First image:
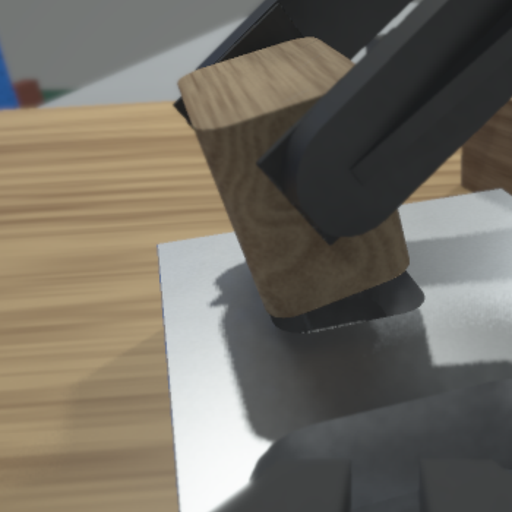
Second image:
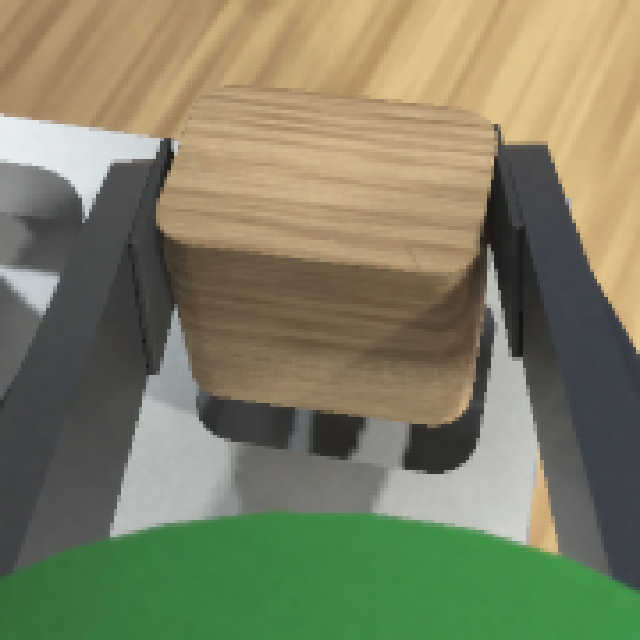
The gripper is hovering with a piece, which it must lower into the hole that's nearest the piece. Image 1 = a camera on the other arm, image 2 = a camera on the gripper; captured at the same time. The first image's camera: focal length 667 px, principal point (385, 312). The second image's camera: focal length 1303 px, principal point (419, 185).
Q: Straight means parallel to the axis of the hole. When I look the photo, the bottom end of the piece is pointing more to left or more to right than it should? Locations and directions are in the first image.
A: right
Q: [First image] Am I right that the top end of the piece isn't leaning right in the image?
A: Yes
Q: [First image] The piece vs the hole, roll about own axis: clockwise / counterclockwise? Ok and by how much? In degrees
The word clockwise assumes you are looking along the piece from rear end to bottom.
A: 1° counterclockwise
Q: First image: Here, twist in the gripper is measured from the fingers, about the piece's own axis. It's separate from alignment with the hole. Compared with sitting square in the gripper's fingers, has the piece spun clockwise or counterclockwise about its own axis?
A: clockwise
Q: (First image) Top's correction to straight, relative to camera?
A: 4° away from the camera.
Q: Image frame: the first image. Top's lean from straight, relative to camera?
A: 4° toward the camera.
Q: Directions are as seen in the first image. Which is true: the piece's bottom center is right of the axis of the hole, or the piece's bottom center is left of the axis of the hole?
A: left
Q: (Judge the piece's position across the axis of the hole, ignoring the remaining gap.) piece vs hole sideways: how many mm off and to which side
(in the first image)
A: 2 mm, left
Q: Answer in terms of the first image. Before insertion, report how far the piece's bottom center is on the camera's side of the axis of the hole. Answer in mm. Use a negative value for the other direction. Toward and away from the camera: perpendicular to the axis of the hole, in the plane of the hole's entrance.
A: 1
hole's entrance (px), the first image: (330, 272)
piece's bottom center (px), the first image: (318, 249)
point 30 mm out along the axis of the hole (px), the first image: (315, 108)
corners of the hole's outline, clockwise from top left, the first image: (244, 244), (369, 224), (435, 307), (278, 339)
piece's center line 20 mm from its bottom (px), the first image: (284, 144)
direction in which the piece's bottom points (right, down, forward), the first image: [0.21, 0.79, 0.58]
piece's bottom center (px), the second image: (341, 330)
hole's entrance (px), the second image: (347, 362)
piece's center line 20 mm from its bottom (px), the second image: (334, 234)
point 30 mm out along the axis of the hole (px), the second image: (335, 262)
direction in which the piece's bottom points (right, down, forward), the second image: [0.00, 0.66, 0.75]
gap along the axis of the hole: 6 mm
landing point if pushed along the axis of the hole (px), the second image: (343, 346)
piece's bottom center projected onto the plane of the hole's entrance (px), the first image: (320, 277)
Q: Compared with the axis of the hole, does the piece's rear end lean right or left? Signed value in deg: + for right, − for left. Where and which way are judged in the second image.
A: 2
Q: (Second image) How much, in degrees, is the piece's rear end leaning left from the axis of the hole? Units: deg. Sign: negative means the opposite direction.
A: -2
